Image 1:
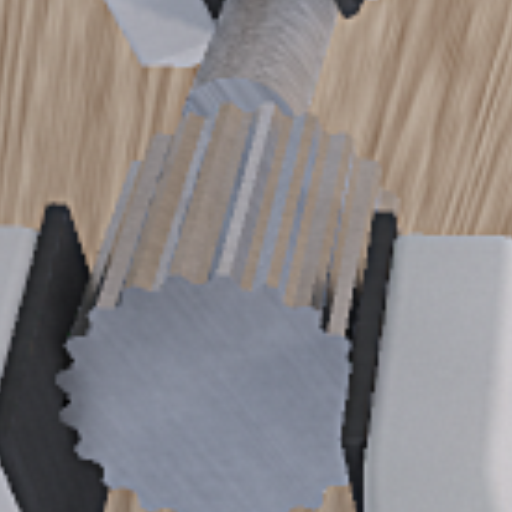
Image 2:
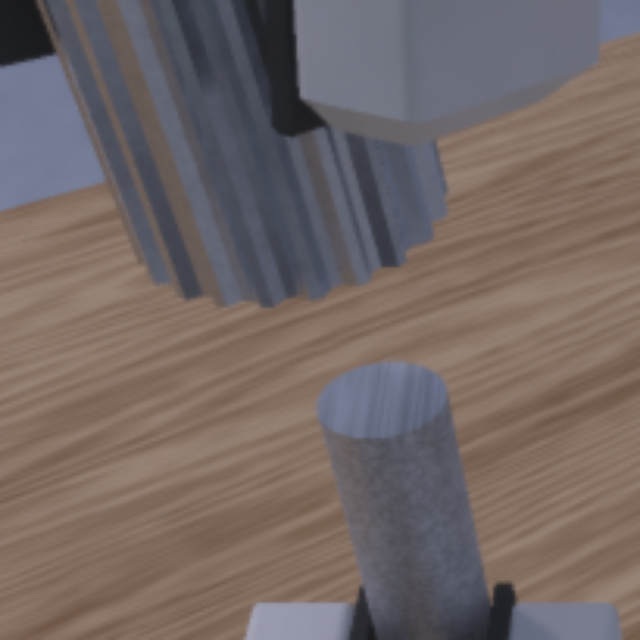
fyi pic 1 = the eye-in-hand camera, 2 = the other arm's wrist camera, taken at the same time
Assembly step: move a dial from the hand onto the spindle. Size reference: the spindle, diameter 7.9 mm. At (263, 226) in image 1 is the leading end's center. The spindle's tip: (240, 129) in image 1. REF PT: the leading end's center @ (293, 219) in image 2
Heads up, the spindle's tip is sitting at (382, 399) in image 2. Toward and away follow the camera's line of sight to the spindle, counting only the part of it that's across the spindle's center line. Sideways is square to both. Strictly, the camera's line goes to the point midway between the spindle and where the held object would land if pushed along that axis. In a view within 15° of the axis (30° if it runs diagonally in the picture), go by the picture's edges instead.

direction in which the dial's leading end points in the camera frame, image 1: [-0.05, -0.58, 0.81]
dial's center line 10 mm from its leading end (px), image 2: (242, 54)
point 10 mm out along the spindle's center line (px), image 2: (348, 256)
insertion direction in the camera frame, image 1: [-0.01, -0.60, 0.80]
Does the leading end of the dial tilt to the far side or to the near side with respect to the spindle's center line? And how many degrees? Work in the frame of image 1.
2° to the far side
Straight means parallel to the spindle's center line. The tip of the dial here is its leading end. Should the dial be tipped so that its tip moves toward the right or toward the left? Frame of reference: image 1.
Its tip should move toward the right.
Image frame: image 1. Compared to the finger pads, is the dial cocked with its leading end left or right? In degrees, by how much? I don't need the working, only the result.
2° left
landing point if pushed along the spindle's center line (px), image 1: (292, 132)
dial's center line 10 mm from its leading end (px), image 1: (240, 314)
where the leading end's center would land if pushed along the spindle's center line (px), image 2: (335, 384)
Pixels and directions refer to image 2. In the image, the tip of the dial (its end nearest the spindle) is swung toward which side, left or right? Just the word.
right
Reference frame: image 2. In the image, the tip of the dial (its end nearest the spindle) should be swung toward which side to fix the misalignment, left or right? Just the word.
left
